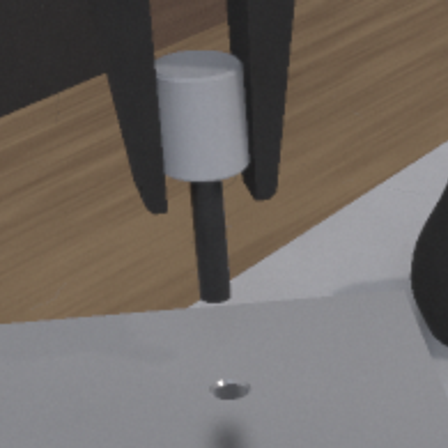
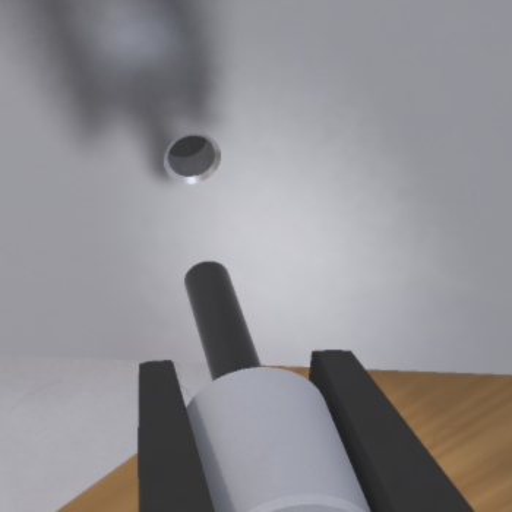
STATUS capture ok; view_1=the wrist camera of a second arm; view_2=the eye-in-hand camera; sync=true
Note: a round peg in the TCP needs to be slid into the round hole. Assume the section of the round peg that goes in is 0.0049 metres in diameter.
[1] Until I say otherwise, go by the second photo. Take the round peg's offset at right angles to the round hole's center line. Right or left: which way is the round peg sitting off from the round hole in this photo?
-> left
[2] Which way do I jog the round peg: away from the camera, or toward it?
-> toward
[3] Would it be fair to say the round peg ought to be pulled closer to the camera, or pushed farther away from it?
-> pulled
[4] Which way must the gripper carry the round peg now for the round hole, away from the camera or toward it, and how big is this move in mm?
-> Toward the camera, 8 mm.
